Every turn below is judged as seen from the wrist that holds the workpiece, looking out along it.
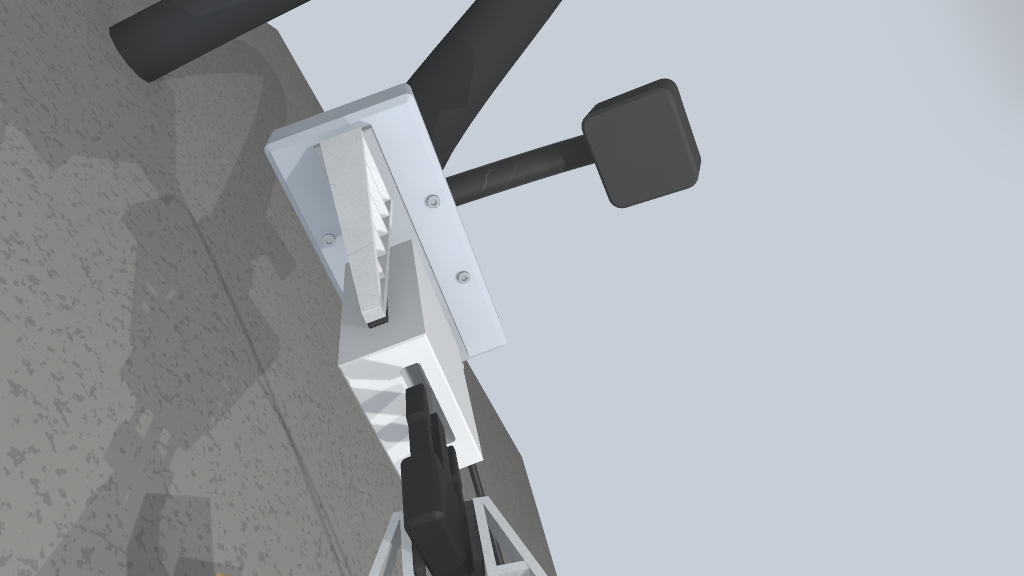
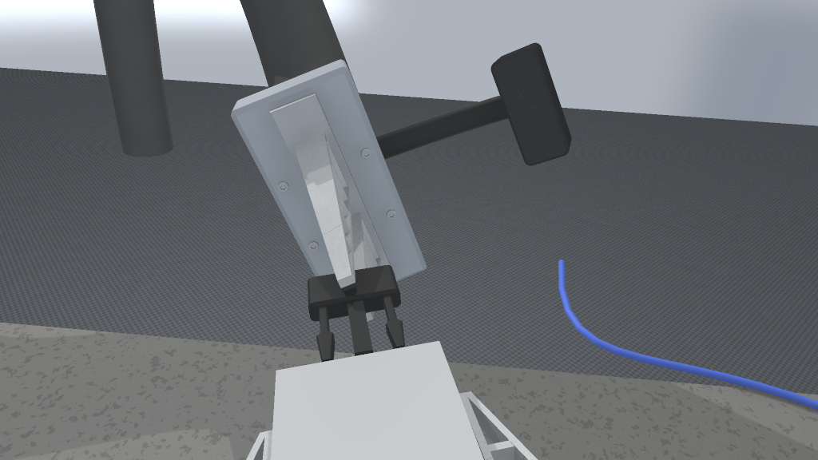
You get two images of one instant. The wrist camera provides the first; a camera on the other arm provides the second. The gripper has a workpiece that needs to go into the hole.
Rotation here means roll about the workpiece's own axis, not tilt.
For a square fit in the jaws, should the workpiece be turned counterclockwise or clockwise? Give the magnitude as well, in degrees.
15 degrees clockwise
